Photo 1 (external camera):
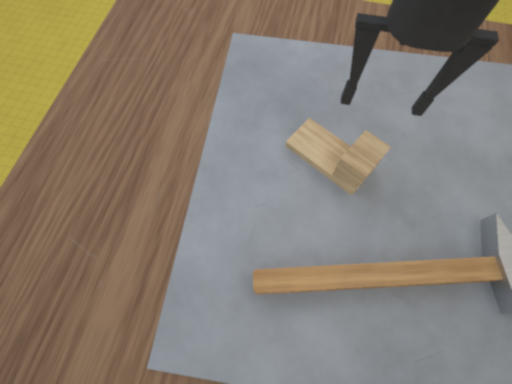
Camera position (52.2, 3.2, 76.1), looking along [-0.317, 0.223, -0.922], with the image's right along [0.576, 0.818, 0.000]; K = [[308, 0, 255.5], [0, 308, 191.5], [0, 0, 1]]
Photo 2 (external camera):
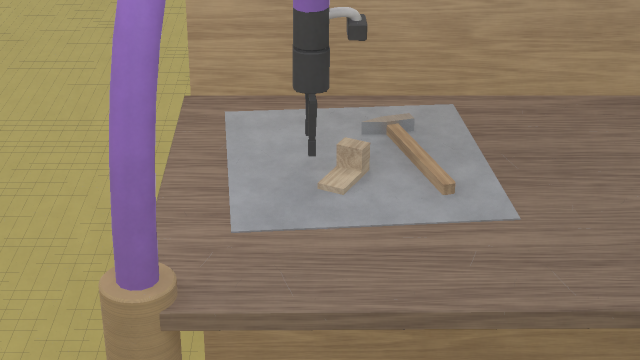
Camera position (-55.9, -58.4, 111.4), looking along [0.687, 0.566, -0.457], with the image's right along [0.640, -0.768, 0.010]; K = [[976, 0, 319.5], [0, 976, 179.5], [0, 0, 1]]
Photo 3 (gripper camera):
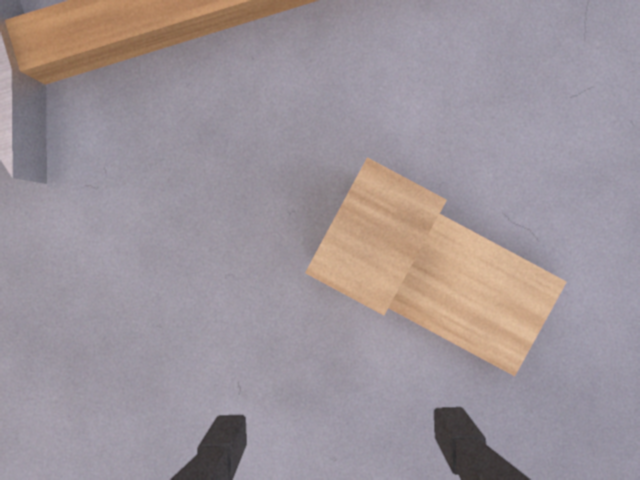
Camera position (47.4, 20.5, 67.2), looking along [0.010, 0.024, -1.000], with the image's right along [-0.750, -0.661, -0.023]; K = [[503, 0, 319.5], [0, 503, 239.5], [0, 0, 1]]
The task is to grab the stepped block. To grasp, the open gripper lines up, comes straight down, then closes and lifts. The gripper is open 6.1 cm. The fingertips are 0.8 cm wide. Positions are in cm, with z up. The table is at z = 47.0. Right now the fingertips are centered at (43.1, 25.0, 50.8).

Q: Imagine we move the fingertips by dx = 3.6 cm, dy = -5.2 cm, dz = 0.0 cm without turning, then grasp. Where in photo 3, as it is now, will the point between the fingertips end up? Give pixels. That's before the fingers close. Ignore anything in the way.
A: (363, 234)

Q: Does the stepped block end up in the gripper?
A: Yes.

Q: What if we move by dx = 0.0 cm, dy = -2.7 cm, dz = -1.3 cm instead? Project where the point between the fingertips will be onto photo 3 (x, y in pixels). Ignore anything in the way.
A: (389, 356)
